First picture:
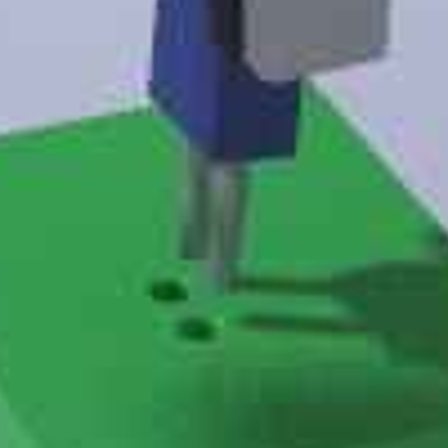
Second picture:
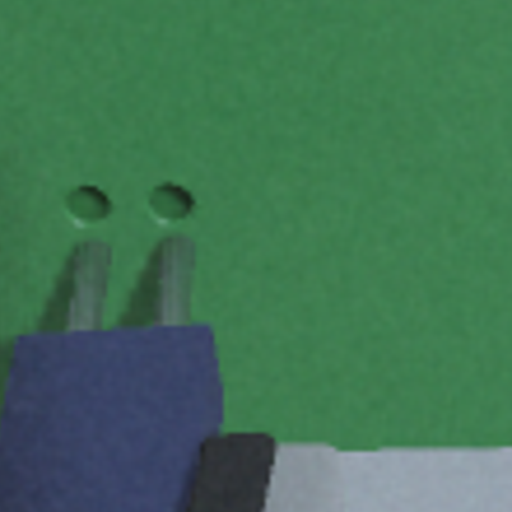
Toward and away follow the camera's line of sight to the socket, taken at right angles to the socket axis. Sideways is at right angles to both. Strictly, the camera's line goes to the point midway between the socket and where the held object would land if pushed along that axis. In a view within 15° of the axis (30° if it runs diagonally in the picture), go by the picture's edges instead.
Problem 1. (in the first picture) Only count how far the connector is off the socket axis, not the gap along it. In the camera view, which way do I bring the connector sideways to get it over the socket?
To the left

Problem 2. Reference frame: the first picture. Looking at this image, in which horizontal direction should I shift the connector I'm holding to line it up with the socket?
To the left.

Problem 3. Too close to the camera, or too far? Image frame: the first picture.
Too far.

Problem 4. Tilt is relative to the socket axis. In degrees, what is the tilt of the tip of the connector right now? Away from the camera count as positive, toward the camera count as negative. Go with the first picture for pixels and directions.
-5.8°

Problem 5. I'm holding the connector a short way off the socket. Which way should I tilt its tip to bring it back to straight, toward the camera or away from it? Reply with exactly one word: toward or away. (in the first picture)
away

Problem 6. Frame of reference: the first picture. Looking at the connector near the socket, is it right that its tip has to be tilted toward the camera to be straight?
No

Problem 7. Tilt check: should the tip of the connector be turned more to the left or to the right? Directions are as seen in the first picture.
right

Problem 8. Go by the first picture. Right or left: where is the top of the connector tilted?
right

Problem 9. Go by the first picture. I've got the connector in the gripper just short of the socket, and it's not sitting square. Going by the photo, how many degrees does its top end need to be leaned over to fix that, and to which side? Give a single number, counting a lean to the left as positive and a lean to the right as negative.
5.1°
